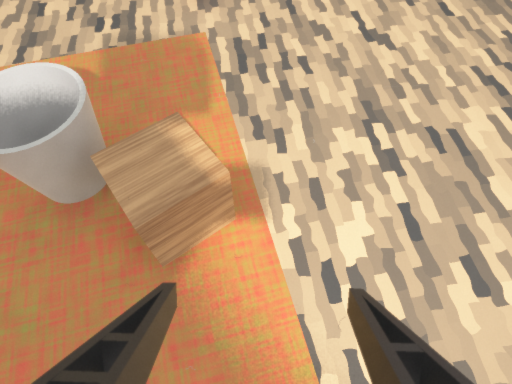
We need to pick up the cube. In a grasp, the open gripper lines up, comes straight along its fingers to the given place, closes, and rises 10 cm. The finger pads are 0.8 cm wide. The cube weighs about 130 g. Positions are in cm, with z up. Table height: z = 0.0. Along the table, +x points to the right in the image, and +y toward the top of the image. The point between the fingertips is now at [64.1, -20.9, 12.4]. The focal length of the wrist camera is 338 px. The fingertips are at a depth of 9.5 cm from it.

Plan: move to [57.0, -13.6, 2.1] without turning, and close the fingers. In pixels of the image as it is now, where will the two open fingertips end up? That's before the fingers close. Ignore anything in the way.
[114, 223] and [187, 225]

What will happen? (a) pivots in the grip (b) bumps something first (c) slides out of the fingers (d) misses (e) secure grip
b

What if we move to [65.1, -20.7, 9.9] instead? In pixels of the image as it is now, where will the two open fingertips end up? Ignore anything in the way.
[221, 310] and [360, 314]

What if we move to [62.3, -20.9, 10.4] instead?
[133, 311] and [277, 316]
